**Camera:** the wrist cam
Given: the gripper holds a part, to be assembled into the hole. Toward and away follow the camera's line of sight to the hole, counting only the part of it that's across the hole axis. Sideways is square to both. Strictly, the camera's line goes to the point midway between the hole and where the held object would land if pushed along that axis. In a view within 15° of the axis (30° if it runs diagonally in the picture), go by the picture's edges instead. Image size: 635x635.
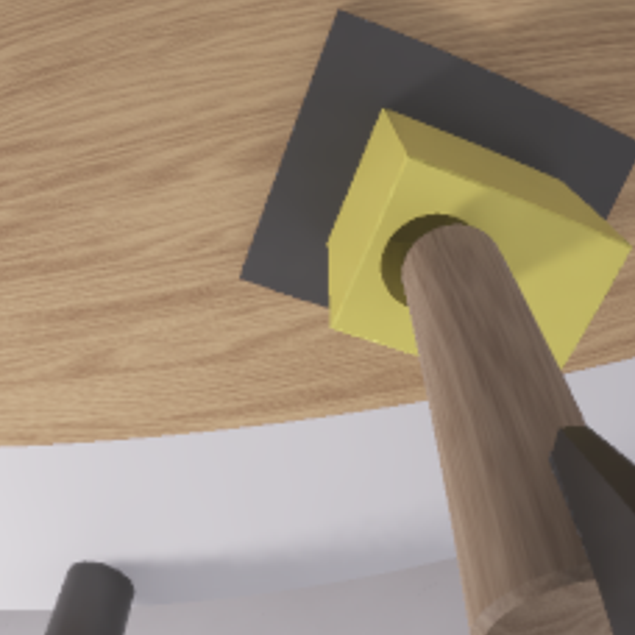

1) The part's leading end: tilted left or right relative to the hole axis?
Right
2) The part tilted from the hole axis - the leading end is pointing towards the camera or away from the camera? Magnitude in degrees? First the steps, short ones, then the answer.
Leading end at [452, 268]
50 mm back along its center line: [486, 366]
If it were straight, that would be at [489, 356]
The difference has a component of 8.0 px away from the camera
At about 3.28 px/mm, that's 8.0 / 3.28 = 2.4 mm
Its back end leans asin(2.4 / 50) = 3° that way, so its leading end points towards the camera
=> Towards, 3°
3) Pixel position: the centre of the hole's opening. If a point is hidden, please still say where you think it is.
[433, 264]
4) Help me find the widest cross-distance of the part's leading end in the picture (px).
89 px
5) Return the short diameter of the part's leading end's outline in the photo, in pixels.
77 px
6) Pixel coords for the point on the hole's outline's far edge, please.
[451, 306]
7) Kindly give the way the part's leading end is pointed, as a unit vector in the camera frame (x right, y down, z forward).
[0.03, -0.43, 0.90]
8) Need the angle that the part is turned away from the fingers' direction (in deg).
3°
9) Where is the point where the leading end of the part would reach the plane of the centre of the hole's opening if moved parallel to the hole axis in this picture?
[449, 263]
